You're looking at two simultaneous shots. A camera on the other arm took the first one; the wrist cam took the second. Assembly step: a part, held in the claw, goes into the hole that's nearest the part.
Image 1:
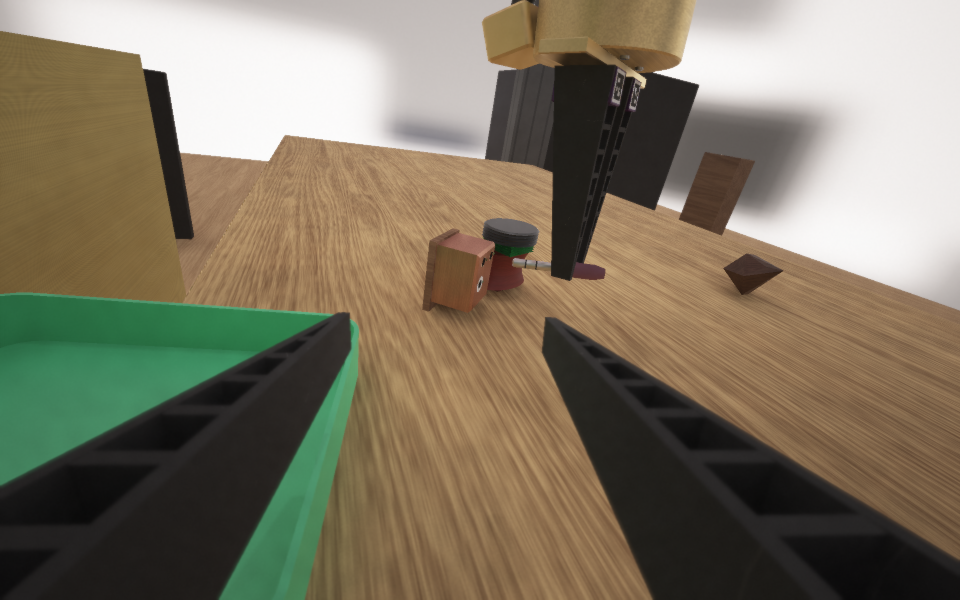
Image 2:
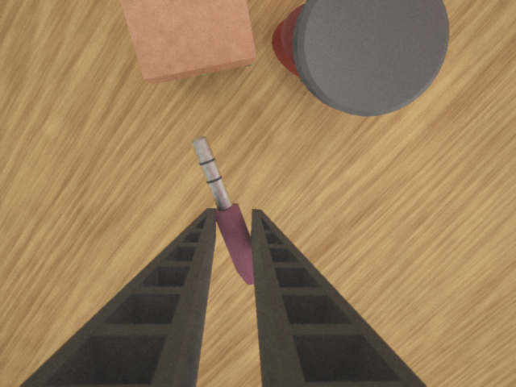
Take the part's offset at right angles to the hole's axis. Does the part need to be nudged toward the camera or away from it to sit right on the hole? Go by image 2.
Away from it
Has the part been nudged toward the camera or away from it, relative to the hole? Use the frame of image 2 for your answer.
Toward it
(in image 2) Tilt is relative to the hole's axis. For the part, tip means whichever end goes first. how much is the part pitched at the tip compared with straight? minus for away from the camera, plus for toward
-7°
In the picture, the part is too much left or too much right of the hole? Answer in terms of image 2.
Too much left
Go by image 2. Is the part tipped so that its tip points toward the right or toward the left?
Its tip points toward the left.
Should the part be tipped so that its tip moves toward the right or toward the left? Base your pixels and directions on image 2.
Its tip should move toward the right.
